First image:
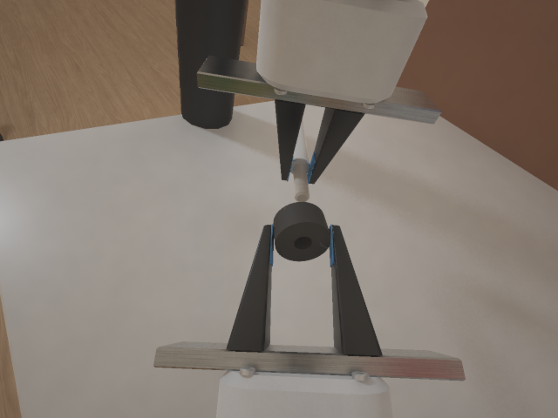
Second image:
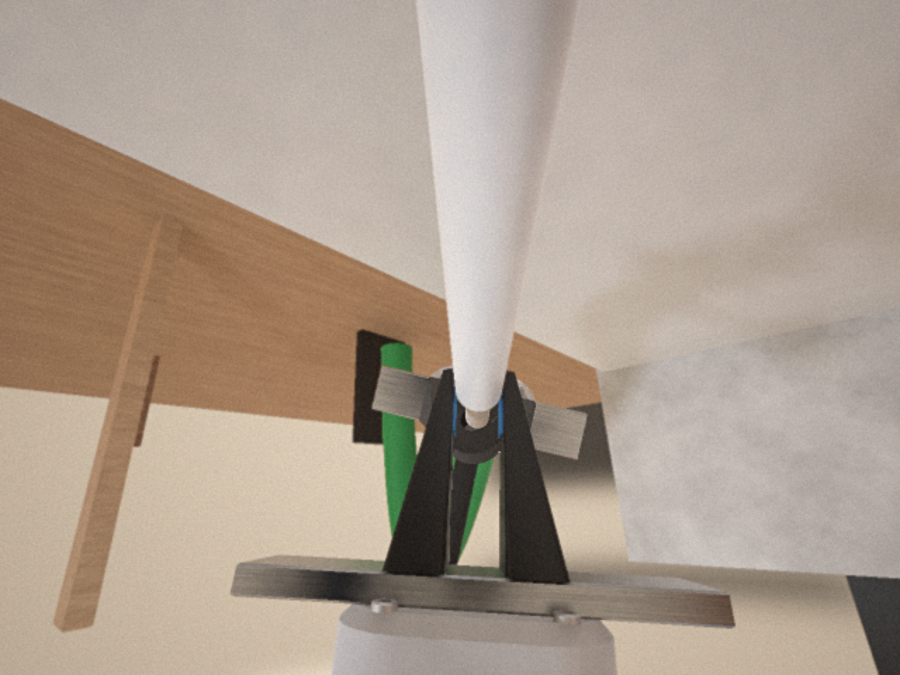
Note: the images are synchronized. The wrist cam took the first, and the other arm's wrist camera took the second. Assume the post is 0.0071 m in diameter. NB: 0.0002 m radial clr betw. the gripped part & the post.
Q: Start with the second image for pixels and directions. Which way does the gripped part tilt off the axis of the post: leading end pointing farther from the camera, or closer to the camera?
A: farther
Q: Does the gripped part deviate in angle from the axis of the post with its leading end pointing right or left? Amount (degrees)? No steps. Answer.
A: 4° left
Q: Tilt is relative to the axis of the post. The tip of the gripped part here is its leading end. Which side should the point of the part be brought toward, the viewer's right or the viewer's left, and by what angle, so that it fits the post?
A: The viewer's right, 4°
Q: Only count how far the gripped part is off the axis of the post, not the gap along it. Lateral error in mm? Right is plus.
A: -1.8 mm
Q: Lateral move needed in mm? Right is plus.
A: 1.8 mm
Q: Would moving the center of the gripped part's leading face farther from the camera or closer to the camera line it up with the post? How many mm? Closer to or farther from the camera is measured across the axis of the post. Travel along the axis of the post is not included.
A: 2.8 mm closer
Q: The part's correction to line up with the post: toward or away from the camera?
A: Toward
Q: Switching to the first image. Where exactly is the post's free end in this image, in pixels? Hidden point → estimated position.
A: (302, 198)
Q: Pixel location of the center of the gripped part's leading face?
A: (298, 221)
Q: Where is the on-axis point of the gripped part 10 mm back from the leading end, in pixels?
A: (302, 237)
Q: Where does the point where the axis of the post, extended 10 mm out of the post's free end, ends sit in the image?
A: (303, 213)
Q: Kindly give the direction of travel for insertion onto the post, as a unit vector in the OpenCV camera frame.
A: [0.00, -0.68, 0.73]
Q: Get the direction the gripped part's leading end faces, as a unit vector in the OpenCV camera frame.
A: [-0.08, -0.63, 0.77]
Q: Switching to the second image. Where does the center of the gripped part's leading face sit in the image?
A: (471, 420)
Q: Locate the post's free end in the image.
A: (477, 417)
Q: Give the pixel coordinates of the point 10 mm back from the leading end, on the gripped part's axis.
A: (473, 429)
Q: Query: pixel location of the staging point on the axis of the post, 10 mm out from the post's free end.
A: (476, 426)
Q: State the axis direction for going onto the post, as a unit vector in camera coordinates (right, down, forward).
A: [-0.05, -0.45, -0.89]
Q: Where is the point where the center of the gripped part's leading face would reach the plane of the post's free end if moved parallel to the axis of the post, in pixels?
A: (471, 408)
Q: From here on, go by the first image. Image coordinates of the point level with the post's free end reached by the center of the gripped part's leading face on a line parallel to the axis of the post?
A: (297, 202)
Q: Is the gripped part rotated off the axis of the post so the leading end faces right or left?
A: left
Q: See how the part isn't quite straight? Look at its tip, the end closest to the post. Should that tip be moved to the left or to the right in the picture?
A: Right
